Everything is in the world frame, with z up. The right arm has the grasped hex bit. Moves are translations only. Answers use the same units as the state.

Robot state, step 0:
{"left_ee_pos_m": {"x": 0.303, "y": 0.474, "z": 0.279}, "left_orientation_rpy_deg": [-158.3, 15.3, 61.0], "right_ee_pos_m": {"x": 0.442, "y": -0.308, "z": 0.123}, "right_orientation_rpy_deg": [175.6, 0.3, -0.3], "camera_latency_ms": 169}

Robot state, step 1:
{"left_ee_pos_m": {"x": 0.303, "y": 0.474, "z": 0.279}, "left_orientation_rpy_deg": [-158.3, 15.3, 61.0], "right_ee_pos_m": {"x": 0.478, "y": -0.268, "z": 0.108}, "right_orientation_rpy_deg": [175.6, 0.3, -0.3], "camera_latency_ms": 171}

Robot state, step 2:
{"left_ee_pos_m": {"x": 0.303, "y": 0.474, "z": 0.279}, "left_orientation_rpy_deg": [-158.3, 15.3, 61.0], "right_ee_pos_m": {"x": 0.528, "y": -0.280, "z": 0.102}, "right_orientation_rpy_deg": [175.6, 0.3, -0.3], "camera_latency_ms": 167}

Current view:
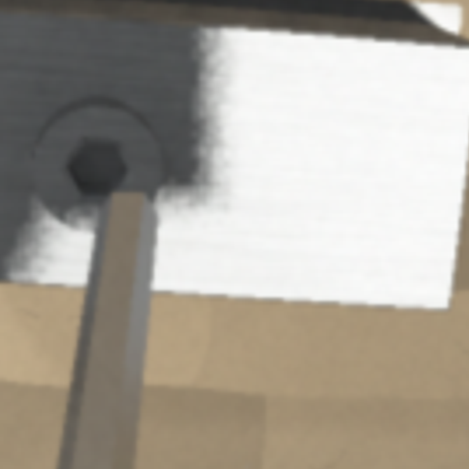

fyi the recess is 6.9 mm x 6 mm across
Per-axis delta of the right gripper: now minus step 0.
{"x": 0.086, "y": 0.028, "z": -0.021}
